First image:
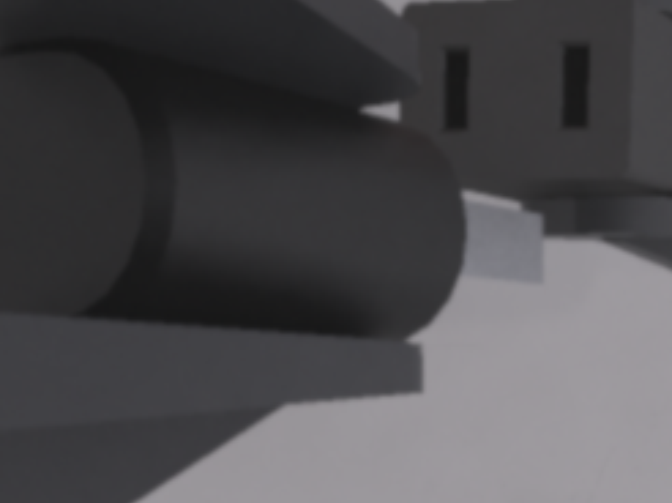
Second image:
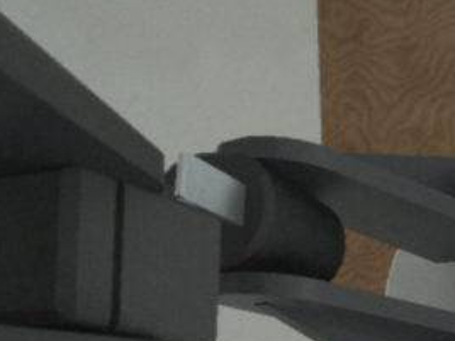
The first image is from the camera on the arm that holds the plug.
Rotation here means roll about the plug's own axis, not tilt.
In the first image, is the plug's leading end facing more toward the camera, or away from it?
Away
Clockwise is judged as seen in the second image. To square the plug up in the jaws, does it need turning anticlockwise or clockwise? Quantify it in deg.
0°
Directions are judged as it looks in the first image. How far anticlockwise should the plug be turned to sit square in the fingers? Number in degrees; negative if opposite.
0
